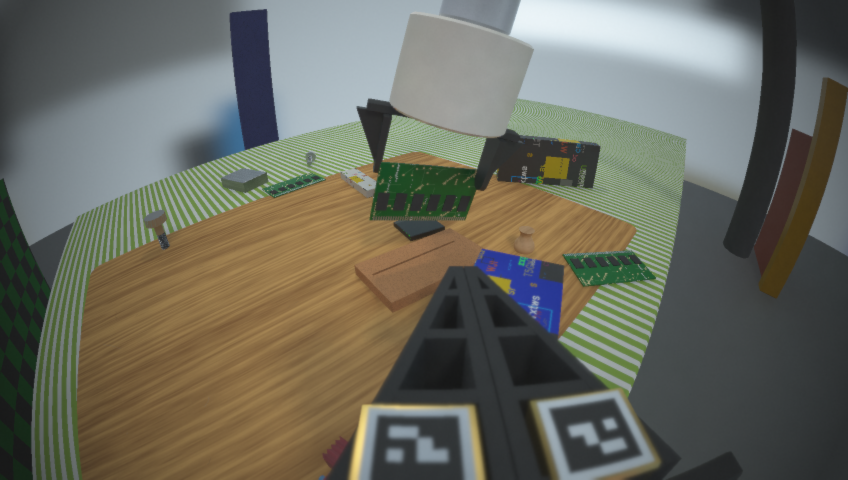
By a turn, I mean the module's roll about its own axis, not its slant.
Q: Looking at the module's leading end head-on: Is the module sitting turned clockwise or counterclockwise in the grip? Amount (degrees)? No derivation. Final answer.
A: 14° clockwise
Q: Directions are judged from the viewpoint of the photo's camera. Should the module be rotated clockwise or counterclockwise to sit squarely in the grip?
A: clockwise
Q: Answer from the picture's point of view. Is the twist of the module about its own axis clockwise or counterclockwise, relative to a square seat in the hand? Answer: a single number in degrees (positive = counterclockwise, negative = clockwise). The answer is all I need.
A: 14
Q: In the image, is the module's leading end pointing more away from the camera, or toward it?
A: away
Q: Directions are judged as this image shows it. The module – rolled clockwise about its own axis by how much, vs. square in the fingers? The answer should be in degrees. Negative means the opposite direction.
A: -14
